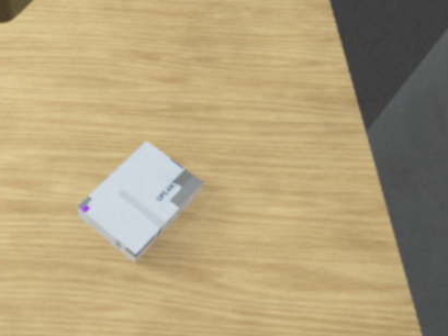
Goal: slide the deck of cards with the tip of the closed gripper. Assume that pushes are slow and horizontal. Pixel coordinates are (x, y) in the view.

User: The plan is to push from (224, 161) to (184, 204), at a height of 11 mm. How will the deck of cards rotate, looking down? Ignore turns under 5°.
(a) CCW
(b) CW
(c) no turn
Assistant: b
